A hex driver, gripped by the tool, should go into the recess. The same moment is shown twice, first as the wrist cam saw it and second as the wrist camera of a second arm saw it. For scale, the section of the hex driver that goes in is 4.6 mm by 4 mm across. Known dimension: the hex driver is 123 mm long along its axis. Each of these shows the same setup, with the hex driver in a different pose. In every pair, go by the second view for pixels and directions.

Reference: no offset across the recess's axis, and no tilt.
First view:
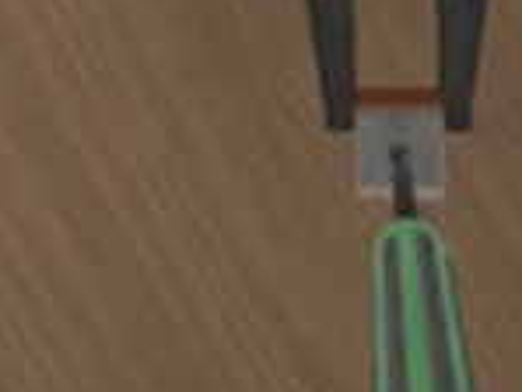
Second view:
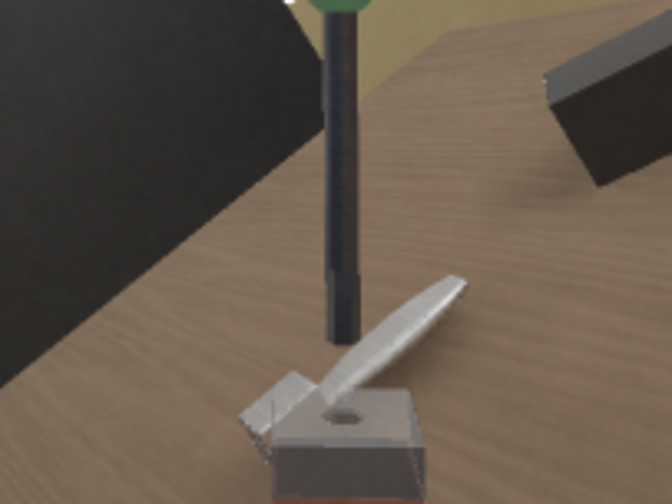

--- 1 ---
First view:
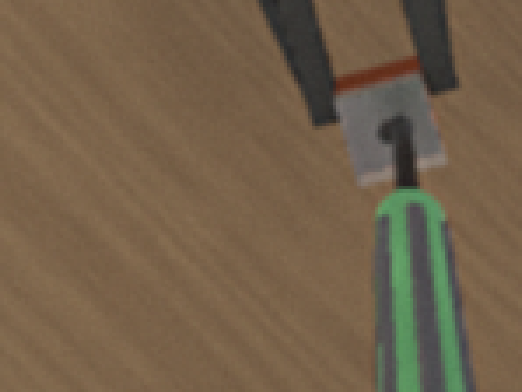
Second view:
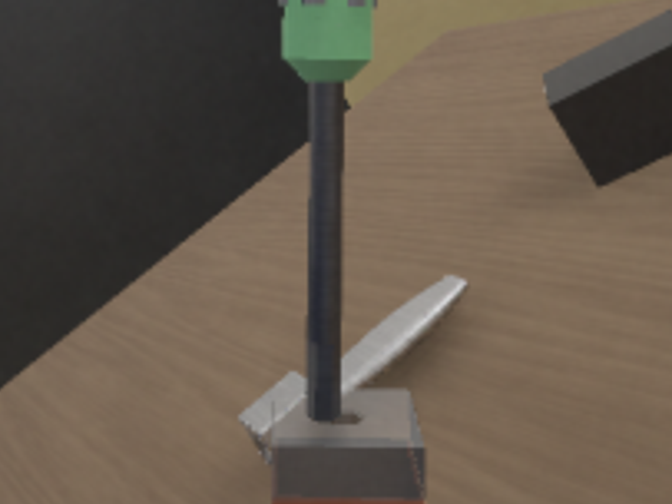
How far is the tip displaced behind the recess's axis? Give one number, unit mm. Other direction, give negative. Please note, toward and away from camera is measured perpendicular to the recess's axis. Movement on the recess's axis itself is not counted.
-1.4
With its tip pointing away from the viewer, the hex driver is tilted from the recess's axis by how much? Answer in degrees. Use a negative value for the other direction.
-5
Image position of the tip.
[323, 417]

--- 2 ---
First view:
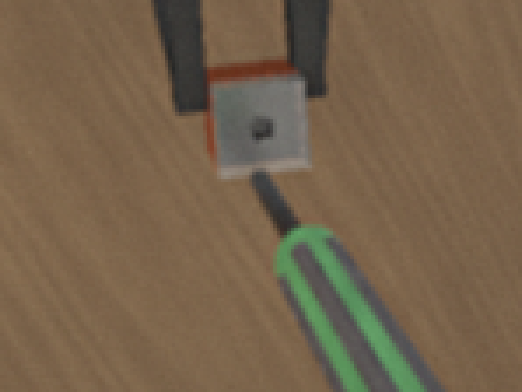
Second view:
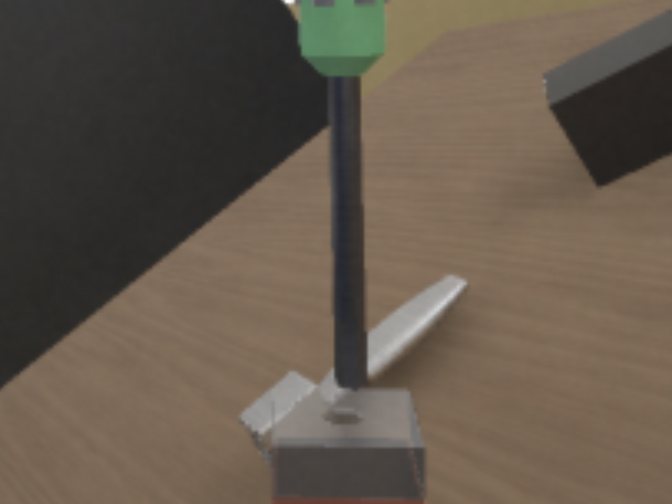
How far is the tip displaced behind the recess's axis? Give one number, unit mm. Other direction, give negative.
10.1
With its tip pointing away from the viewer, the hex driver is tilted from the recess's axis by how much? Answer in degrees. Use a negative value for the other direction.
0
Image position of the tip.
[351, 385]

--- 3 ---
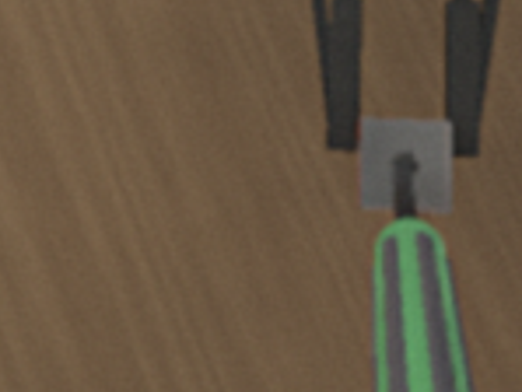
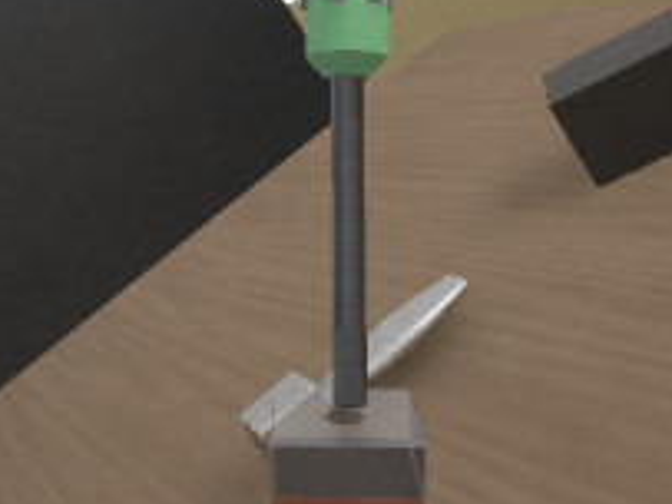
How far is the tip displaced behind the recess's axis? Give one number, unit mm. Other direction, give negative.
1.1
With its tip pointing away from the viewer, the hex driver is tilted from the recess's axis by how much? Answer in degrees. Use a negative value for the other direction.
-16
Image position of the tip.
[350, 406]
